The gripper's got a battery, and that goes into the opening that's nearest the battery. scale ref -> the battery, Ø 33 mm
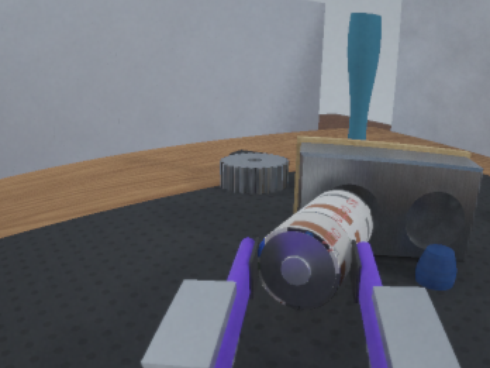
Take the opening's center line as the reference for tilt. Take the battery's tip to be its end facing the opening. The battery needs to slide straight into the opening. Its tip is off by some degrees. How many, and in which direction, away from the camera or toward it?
8 degrees, away from the camera.

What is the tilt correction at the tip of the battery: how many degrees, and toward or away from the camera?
8° toward the camera

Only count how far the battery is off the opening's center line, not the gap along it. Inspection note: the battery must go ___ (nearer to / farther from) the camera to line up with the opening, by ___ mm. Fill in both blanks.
Farther from, 3 mm

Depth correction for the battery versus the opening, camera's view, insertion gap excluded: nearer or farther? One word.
farther

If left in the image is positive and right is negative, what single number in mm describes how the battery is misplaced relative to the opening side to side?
+5 mm

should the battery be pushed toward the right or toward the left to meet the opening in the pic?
toward the right

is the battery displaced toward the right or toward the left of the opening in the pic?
toward the left

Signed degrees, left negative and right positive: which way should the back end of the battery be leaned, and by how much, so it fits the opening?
+18°

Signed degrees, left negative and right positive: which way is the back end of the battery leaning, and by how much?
-18°
